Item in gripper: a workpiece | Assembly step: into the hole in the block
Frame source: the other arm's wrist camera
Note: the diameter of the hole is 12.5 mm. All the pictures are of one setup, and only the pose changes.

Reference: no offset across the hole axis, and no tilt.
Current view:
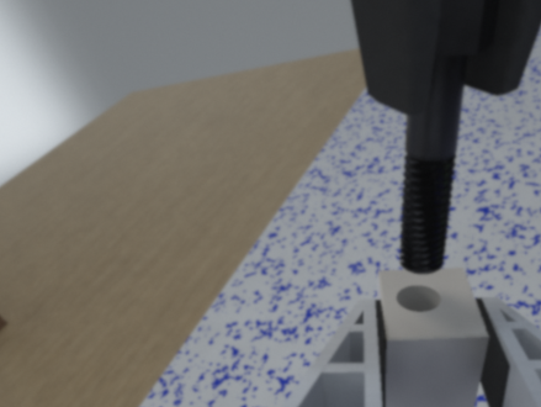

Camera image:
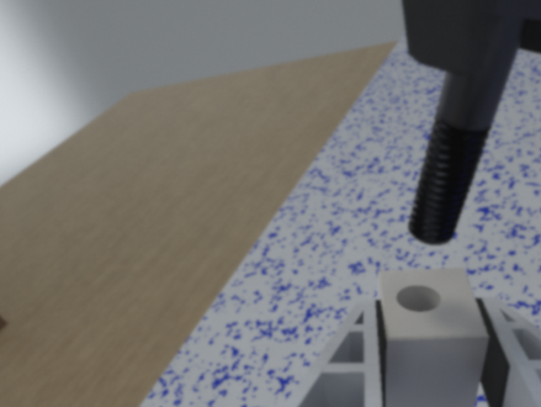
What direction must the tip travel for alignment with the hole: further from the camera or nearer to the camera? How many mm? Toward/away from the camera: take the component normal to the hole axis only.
Further, 1.9 mm
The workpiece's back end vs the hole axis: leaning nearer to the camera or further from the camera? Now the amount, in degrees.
Nearer, 9°
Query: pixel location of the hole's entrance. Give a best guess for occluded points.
(418,298)

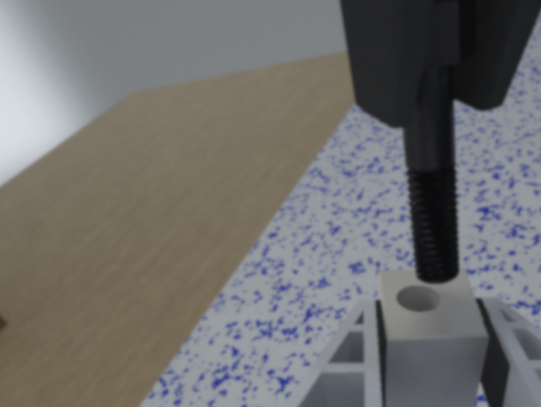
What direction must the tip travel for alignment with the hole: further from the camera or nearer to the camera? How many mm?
Further, 0.2 mm
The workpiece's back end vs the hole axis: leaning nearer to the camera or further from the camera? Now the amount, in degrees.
Further, 3°
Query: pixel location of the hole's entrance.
(418,298)

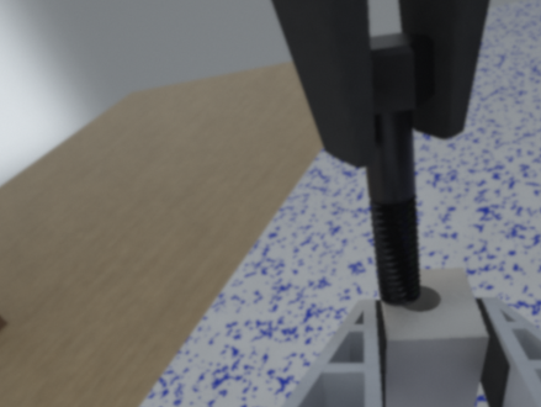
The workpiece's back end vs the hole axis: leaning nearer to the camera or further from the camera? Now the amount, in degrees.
Further, 2°
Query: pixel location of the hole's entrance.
(418,298)

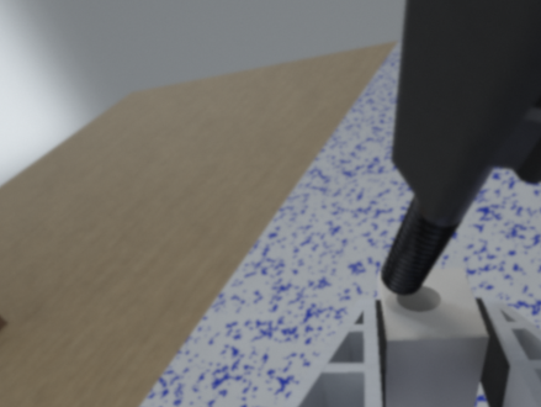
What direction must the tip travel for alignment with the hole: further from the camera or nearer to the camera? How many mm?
Further, 2.9 mm
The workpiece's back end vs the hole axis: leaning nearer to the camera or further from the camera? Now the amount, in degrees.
Nearer, 22°
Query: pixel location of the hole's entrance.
(418,298)

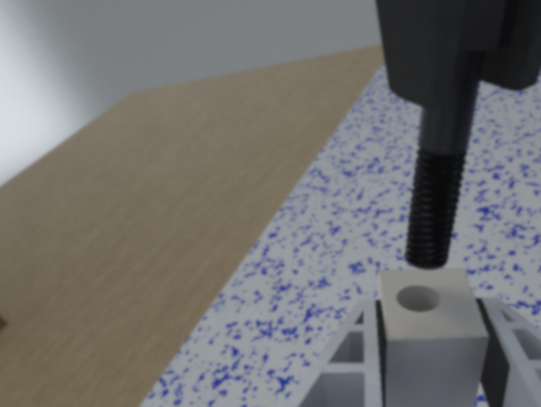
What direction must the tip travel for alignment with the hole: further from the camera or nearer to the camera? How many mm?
Nearer, 2.0 mm
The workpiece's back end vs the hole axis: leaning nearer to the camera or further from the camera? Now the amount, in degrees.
Further, 2°
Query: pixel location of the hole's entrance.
(418,298)

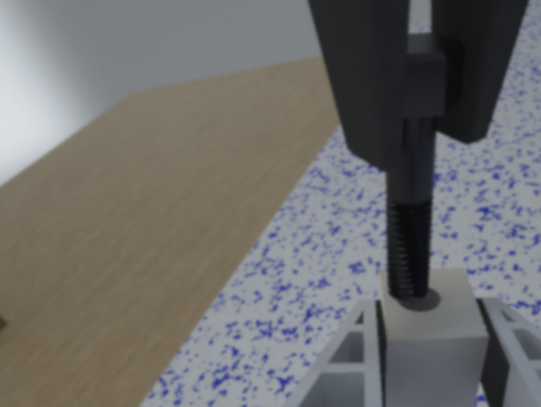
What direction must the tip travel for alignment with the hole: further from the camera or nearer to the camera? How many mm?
Nearer, 2.7 mm
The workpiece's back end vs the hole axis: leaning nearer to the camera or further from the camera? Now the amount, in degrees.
Nearer, 2°
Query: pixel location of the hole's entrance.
(418,298)

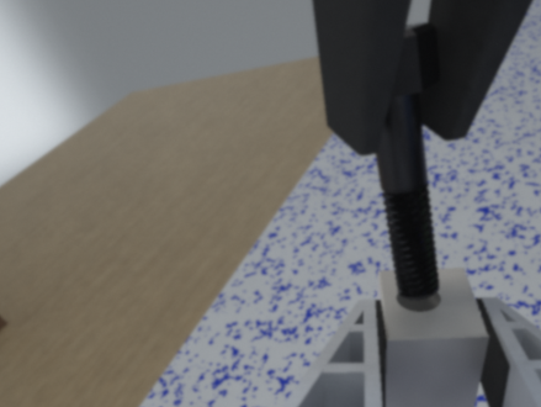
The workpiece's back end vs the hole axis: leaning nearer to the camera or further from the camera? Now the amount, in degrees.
Further, 6°
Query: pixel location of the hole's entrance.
(418,298)
